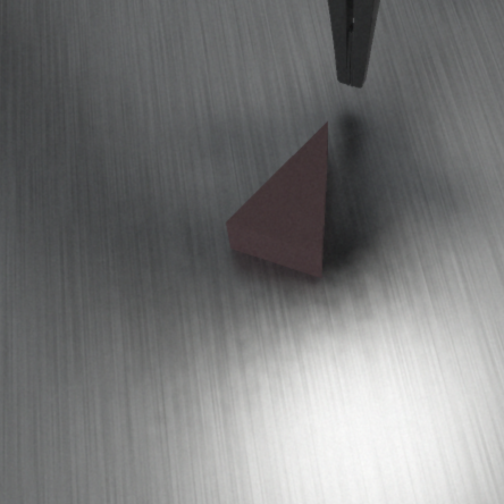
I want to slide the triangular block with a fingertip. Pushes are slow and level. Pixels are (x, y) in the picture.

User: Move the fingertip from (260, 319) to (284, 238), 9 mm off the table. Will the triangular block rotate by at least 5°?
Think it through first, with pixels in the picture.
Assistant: In the picture, it goes mostly up.
The center of mass is at (293, 210).
The push's line passes through the center of mass.
Pushing up, through the center of mass, slides it with almost no turn.
Answer: No.
